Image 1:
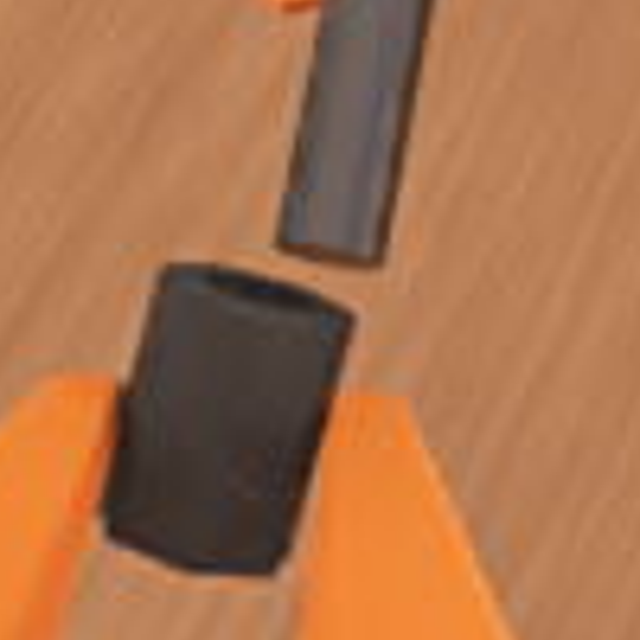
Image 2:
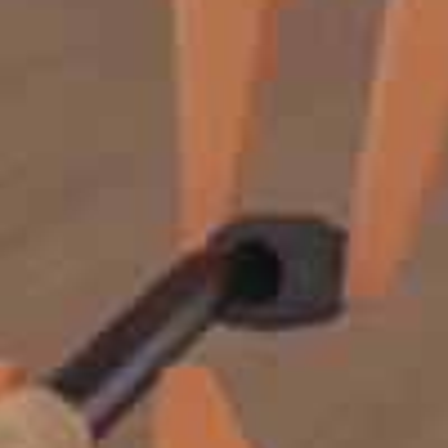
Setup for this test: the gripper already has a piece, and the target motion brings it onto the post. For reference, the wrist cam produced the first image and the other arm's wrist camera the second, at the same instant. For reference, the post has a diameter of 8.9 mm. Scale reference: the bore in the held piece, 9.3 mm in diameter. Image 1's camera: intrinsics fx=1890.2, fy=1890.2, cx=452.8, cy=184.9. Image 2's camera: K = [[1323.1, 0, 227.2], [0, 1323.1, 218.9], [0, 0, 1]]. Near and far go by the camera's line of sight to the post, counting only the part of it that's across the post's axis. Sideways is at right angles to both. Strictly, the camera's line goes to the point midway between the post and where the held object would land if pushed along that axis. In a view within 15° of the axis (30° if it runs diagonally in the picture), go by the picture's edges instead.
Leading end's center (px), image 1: [259, 292]
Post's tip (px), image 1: [328, 256]
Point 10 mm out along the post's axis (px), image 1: [304, 381]
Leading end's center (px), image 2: [251, 273]
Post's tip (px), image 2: [206, 281]
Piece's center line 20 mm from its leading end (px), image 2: [308, 270]
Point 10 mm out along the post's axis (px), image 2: [235, 253]
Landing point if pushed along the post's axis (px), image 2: [240, 284]
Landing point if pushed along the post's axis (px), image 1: [269, 244]

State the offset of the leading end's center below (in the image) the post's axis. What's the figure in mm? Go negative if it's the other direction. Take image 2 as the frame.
3.4

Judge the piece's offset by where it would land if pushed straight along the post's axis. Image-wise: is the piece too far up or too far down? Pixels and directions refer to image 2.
Too far down

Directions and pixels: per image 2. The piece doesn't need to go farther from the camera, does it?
Yes, it does.

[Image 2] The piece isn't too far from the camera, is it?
No, it isn't.

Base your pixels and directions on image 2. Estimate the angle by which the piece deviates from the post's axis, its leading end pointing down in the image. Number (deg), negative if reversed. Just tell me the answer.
-16
